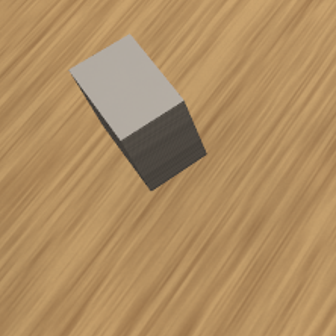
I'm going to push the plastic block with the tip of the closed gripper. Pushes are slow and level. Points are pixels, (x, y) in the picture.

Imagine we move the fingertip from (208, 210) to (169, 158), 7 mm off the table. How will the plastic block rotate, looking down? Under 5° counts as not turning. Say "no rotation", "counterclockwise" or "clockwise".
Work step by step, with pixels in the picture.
In the picture, it goes mostly up.
The center of mass is at (140, 113). Projected to the push's height, it's at (149, 130).
The push's line passes through the center of mass.
Pushing up, through the center of mass, slides it with almost no turn.
Answer: no rotation
